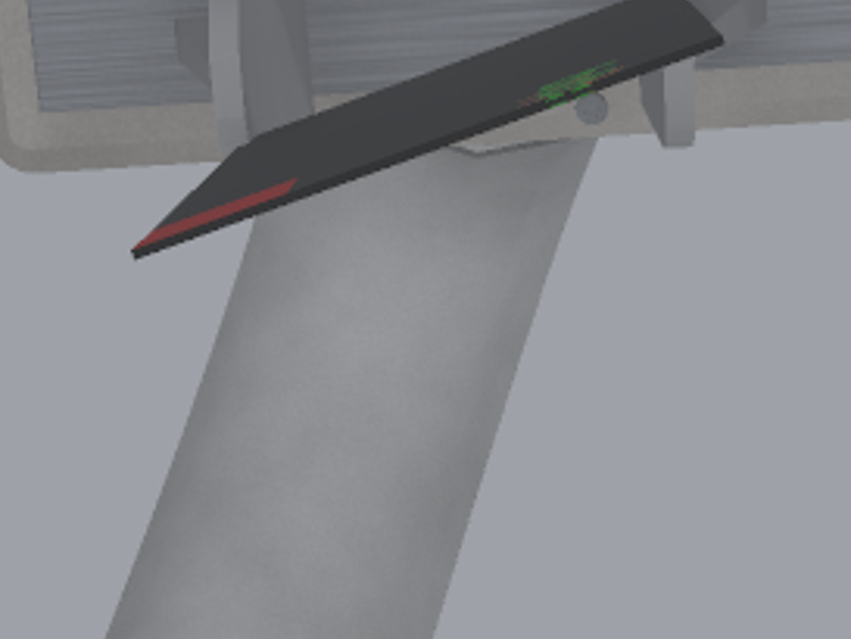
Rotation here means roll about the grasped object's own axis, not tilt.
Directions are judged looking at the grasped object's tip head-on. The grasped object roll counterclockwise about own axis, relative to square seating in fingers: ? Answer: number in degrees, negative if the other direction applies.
16
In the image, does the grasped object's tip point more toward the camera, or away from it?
toward
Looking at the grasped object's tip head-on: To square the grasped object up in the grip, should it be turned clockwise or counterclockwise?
clockwise
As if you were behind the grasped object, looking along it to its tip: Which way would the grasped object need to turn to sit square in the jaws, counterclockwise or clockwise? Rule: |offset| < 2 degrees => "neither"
counterclockwise
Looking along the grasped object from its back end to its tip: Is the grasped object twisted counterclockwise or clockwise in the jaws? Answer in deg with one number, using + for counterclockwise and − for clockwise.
-16
